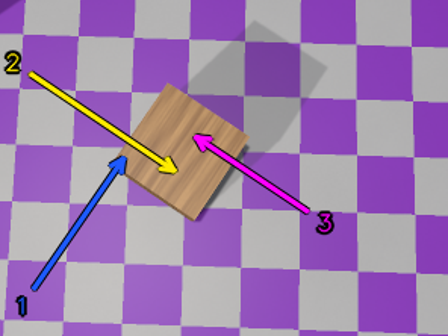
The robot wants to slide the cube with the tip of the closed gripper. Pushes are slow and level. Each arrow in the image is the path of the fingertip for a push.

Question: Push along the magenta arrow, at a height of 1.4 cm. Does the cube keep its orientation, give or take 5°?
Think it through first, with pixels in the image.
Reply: The push goes from (307, 211) to (196, 137).
In the image, it goes mostly left.
The center of mass is at (180, 155).
The push's line passes above the center of mass.
Pushing left, above the center of mass, turns it counterclockwise.
Answer: No.
